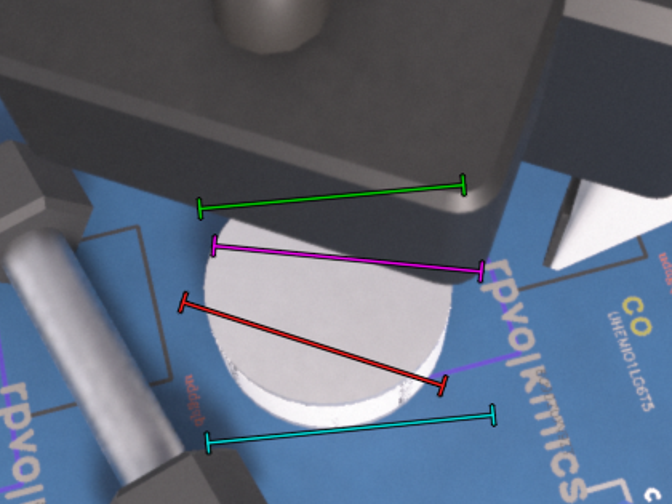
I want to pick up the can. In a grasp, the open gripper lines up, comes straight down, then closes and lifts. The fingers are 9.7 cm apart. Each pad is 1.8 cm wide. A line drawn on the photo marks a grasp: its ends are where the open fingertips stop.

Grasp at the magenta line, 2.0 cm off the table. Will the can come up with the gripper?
Yes.
